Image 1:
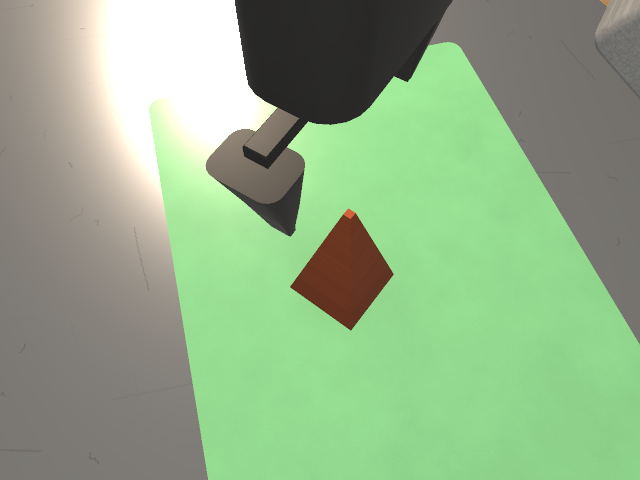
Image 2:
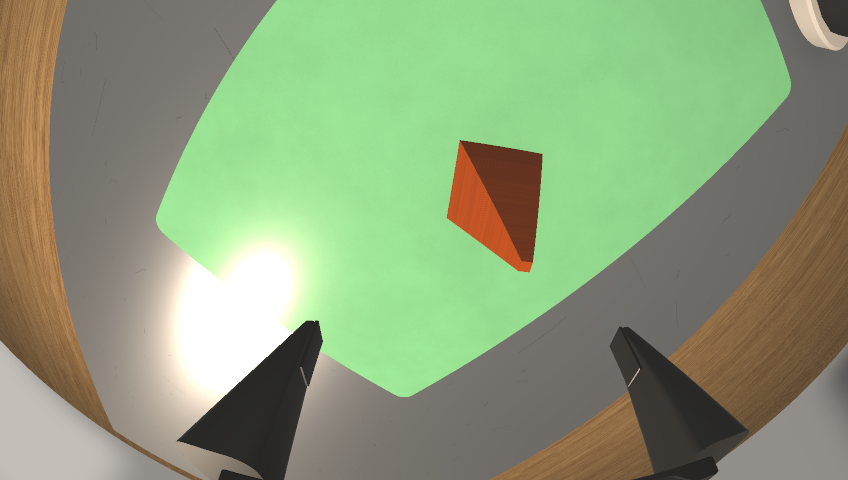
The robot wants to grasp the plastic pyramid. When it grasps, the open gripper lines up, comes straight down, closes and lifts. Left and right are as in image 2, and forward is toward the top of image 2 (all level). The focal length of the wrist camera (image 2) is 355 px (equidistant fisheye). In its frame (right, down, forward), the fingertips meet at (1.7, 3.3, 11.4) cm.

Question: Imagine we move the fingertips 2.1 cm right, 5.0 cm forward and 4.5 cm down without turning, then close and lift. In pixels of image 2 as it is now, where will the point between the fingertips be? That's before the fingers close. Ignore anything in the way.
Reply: (527, 152)

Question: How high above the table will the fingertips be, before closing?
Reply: 5.7 cm

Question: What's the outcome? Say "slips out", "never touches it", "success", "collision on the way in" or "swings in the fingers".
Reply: never touches it

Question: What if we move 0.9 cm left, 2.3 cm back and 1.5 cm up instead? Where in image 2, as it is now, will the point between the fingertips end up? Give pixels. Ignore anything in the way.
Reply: (445, 413)
